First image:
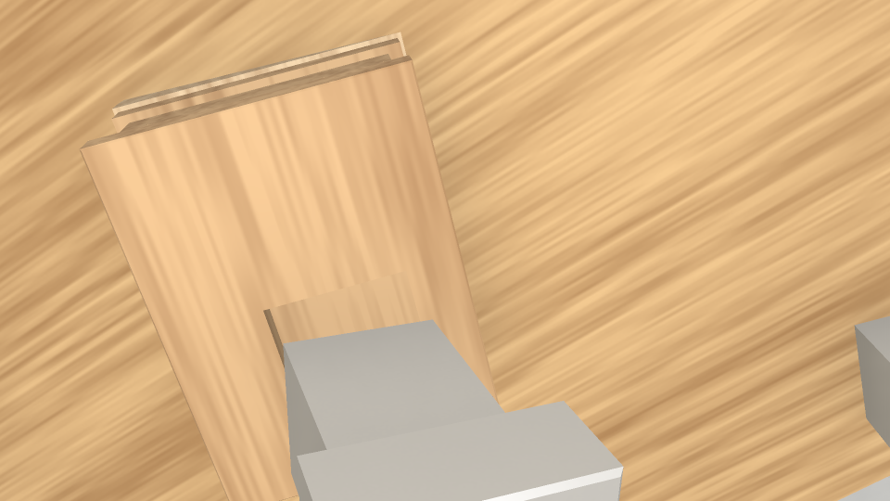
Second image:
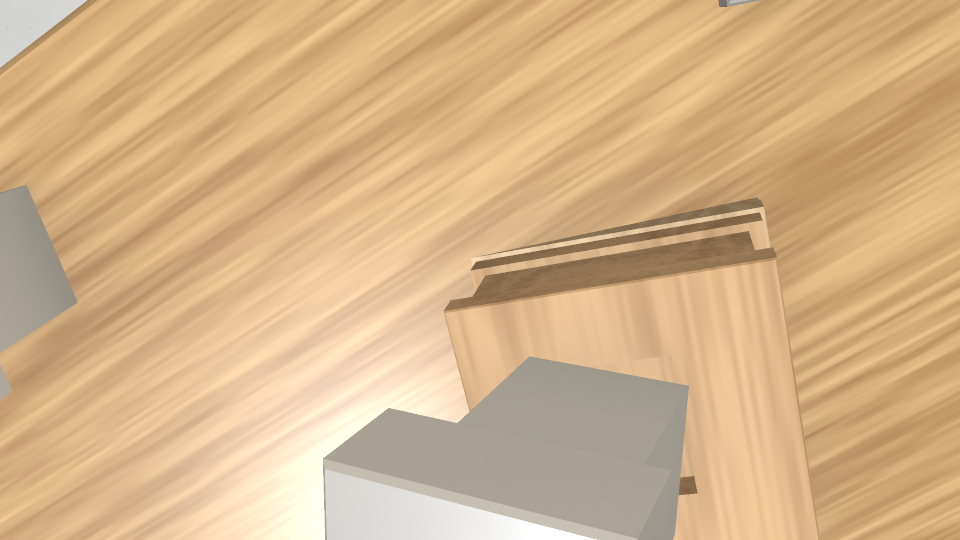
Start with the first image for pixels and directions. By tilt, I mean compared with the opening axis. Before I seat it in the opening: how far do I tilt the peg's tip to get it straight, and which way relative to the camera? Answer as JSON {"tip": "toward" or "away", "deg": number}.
{"tip": "away", "deg": 3}
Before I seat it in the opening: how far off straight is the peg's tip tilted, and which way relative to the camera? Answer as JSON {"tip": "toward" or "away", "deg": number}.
{"tip": "toward", "deg": 3}
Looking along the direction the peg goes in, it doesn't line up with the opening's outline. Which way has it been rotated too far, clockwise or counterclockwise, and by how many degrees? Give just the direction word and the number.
clockwise 14
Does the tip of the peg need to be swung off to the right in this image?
Yes.
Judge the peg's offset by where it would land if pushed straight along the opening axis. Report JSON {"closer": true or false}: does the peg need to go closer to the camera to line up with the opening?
{"closer": true}
